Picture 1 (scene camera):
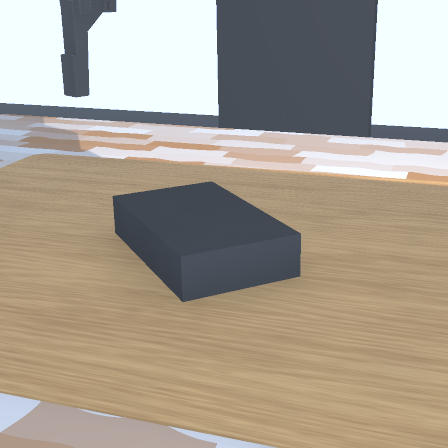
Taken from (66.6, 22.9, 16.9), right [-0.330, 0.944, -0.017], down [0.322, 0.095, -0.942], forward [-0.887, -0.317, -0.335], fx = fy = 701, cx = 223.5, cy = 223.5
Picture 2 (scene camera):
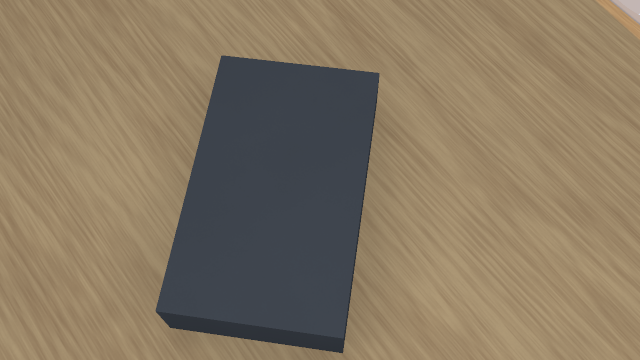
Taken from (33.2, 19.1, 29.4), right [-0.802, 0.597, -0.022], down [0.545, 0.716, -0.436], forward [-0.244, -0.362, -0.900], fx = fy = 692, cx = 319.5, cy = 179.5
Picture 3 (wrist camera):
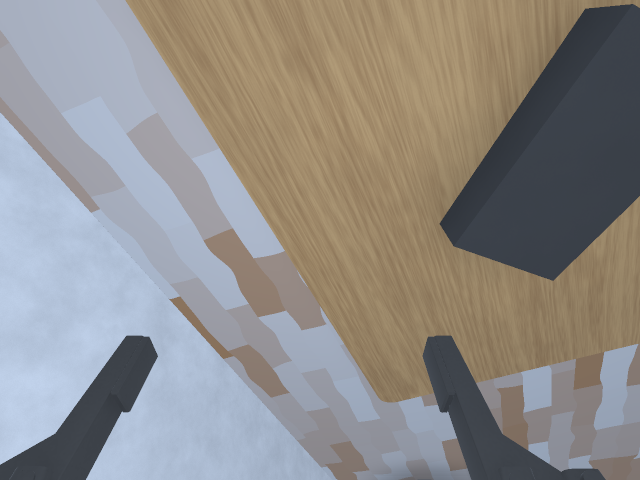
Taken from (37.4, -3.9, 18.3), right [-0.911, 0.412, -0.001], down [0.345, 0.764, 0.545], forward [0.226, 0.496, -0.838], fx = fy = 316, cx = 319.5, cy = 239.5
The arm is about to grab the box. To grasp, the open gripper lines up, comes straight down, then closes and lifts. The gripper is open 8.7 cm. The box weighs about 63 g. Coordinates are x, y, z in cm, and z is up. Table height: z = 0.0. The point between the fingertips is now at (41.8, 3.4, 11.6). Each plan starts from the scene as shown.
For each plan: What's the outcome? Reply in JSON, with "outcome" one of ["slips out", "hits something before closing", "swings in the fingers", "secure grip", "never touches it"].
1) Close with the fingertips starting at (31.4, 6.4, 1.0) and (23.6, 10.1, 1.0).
{"outcome": "hits something before closing"}
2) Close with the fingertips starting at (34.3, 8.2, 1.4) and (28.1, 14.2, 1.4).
{"outcome": "secure grip"}
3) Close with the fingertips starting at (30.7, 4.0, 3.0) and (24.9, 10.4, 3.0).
{"outcome": "never touches it"}
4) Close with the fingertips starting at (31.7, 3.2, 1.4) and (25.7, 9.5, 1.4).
{"outcome": "hits something before closing"}
